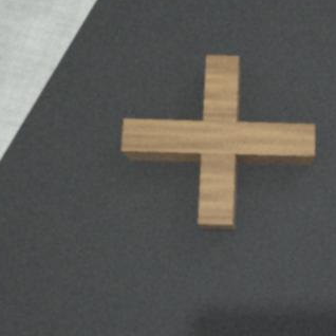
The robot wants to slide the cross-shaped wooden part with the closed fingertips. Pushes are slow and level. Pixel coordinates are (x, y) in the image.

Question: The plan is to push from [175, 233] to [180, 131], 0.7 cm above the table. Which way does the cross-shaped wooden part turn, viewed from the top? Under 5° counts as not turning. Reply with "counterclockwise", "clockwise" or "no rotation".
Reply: clockwise
